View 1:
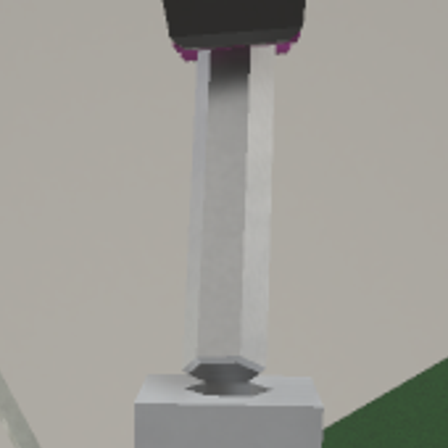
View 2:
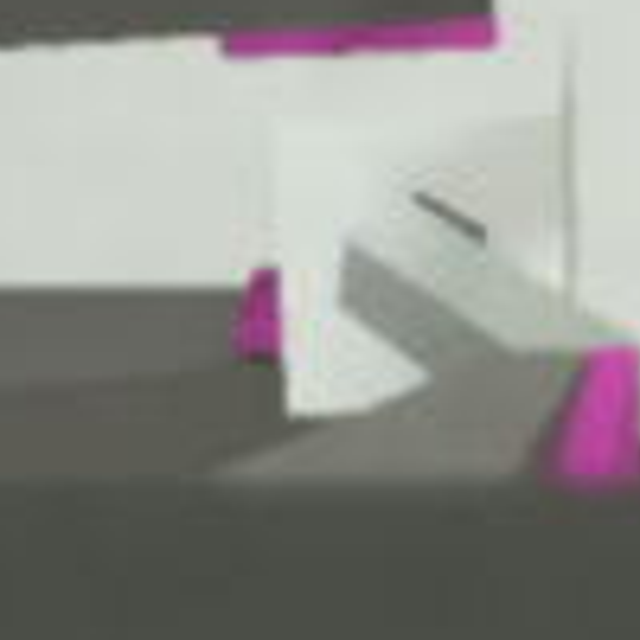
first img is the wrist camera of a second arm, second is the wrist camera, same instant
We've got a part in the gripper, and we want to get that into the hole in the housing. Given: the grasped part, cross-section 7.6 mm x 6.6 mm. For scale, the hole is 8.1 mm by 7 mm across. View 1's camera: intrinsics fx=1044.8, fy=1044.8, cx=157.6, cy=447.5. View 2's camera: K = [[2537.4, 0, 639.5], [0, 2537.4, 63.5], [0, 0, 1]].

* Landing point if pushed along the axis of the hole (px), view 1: (223, 391)

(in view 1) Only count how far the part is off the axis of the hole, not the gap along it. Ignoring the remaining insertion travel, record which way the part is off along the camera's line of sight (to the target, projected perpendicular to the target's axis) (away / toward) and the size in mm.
Toward, 1 mm

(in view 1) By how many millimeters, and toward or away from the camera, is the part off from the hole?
1 mm toward the camera.
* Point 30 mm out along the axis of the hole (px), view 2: (361, 484)
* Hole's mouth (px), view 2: (421, 266)
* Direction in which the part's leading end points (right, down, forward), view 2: [-0.47, -0.20, 0.86]
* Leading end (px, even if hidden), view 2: (395, 267)
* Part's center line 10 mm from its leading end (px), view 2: (476, 321)
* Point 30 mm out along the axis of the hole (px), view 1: (236, 36)
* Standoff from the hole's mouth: 2 mm
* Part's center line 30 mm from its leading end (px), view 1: (234, 77)

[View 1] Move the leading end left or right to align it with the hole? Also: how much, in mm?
0 mm

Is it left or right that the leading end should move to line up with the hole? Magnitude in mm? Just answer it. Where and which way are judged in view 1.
0 mm
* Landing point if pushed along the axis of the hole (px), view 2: (398, 258)

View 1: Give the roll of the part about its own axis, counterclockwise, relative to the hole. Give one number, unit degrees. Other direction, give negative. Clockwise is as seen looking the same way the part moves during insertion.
-9

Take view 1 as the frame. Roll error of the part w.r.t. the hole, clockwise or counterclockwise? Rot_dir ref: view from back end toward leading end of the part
Clockwise
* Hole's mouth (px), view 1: (228, 388)
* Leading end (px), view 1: (223, 373)

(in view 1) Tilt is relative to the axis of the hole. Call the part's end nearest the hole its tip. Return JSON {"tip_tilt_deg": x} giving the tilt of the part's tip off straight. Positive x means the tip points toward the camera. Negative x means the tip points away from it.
{"tip_tilt_deg": 28}
